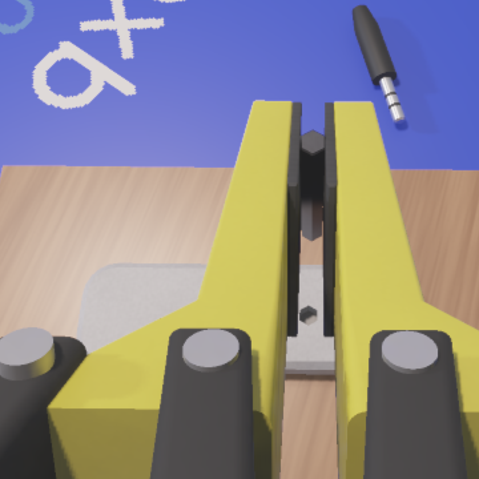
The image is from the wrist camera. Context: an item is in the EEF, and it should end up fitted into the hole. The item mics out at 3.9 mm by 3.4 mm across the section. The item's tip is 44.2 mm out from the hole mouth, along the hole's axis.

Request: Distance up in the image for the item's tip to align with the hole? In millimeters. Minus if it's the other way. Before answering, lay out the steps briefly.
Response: Leading end at (311, 231), hole at (308, 315)
Gap along the axis ≈ 44.2 mm
Pushed straight in, it lands at (311, 299)
Its miss has a component of 16.2 px up in the image
Scale that way ≈ 4.71 px/mm
Offset = 16.2 / 4.71 = 3.4 mm
Answer: -3.4
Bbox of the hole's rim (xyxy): [299, 305, 317, 325]
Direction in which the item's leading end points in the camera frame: [-0.01, 0.50, 0.87]
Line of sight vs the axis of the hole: 14 degrees
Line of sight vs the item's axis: 19 degrees
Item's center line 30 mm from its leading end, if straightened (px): (312, 158)
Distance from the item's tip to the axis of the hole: 3.5 mm
